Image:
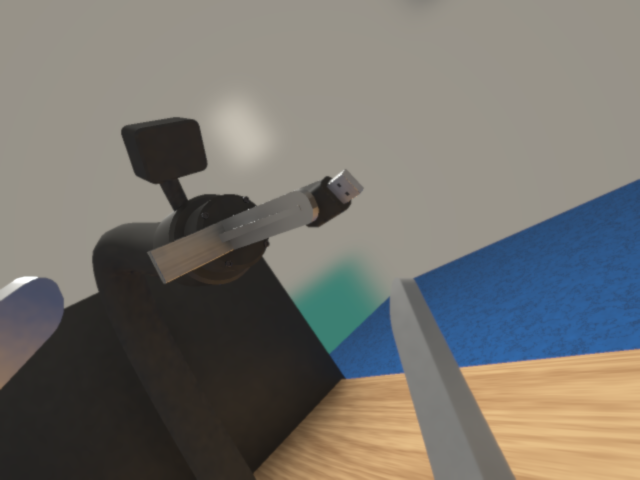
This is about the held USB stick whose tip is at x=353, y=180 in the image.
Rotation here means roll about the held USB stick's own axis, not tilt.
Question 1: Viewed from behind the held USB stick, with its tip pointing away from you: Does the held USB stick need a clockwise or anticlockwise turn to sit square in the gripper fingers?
Anticlockwise
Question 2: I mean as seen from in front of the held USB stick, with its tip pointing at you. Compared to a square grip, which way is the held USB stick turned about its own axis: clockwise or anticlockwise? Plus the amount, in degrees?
Anticlockwise, 20°
